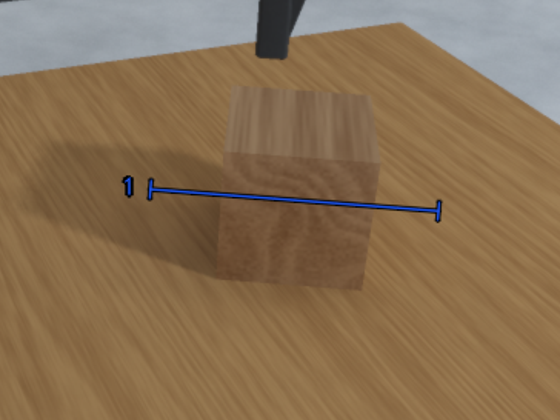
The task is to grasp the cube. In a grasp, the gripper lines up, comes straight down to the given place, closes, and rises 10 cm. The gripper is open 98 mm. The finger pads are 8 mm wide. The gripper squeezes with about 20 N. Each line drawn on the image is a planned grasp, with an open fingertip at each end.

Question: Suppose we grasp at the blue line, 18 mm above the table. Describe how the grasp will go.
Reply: It's held firmly, and lifts cleanly.
